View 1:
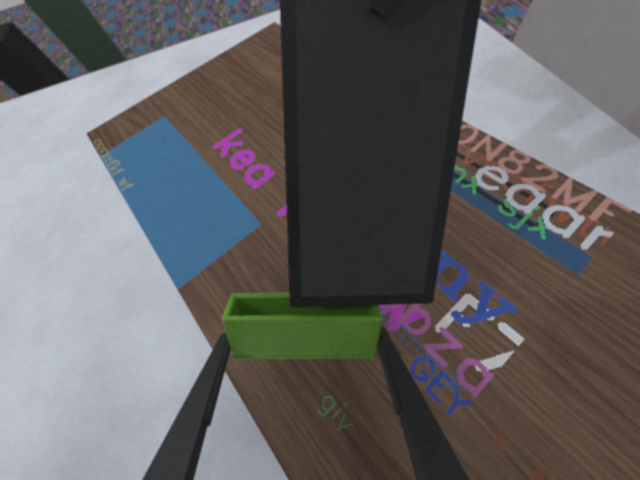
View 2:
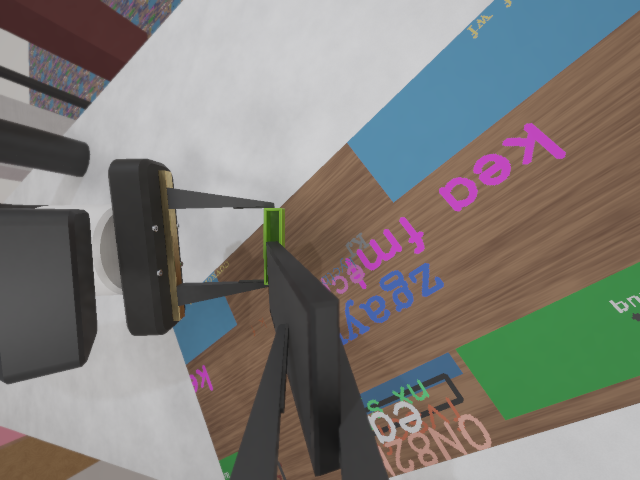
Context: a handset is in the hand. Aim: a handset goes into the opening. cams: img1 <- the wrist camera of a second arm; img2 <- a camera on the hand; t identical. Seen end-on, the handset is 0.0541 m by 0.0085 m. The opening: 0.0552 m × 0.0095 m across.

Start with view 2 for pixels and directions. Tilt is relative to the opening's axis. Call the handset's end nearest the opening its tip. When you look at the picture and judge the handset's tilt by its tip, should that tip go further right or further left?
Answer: The tip should go further right.
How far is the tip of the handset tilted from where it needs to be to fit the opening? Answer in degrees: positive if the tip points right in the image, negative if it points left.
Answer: -14°
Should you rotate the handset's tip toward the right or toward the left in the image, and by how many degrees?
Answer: Toward the right, 14°
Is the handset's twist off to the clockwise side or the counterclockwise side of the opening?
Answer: counterclockwise
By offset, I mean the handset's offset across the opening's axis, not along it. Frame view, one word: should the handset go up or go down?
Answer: up
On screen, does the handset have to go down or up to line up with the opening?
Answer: Up
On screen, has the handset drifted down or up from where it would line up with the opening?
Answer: Down
